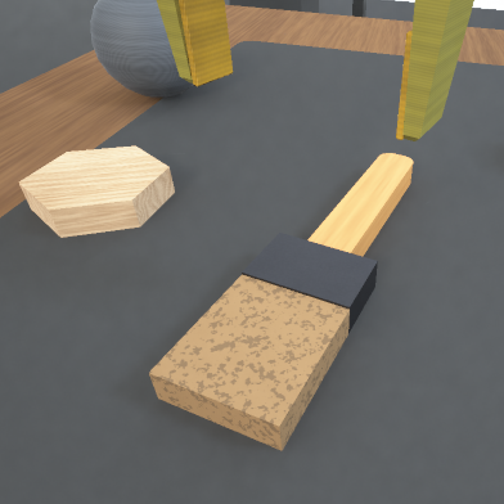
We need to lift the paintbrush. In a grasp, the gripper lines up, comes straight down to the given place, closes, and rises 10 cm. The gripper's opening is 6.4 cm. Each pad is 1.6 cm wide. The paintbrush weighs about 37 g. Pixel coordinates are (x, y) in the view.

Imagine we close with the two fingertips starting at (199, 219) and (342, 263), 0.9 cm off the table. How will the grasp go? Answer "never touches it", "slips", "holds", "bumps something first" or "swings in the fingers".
bumps something first
